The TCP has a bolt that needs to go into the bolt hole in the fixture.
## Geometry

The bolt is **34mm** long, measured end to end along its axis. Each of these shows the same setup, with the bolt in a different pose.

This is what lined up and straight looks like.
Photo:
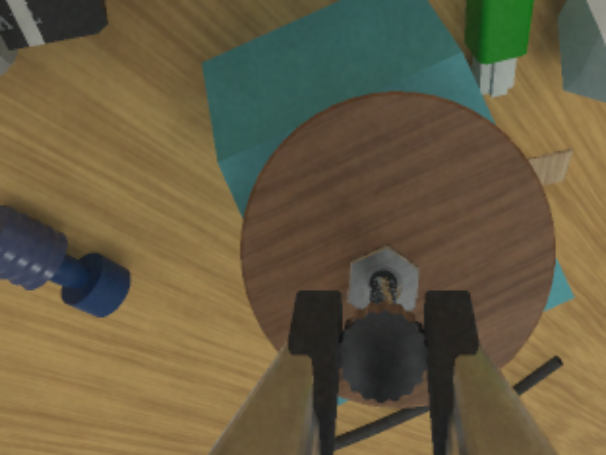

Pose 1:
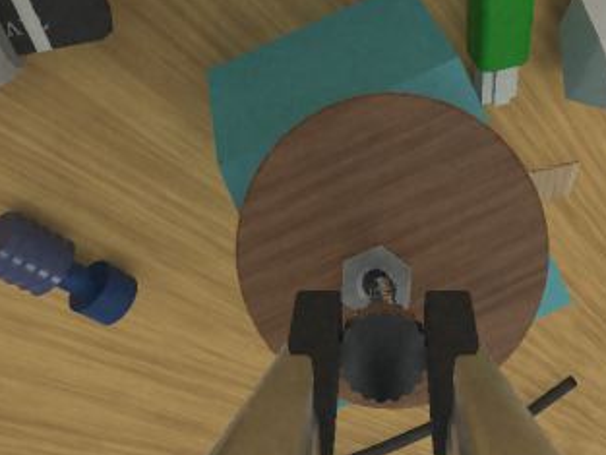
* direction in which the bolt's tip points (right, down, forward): [0.00, 0.02, 1.00]

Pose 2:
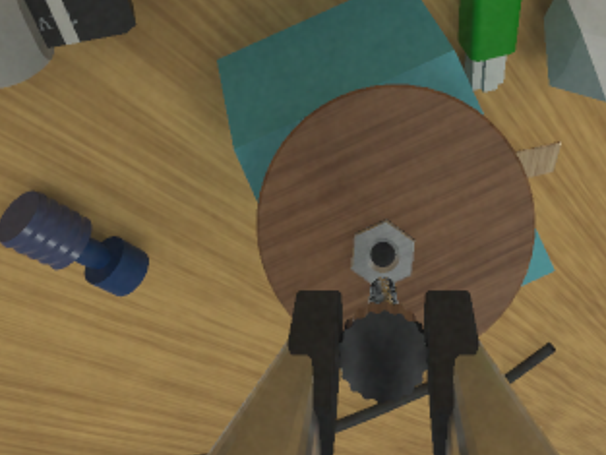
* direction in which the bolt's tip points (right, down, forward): [0.00, 0.02, 1.00]

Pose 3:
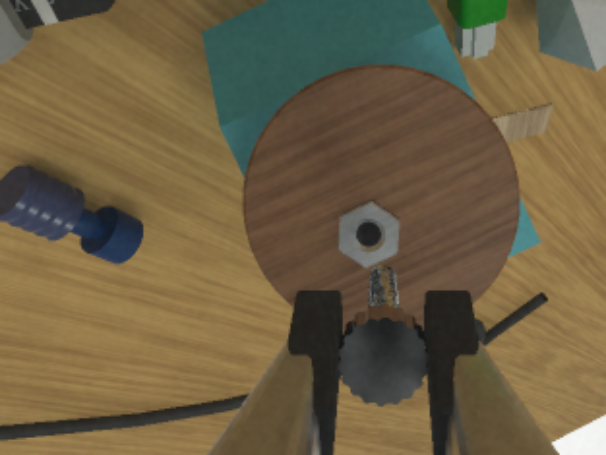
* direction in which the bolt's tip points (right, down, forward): [0.00, -0.07, 1.00]

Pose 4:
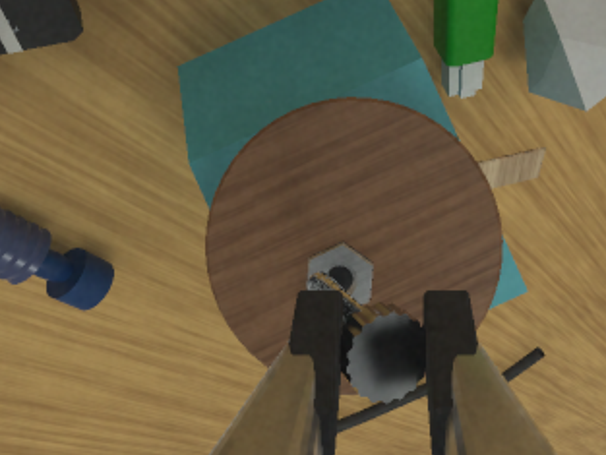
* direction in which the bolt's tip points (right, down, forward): [-0.37, -0.03, 0.93]
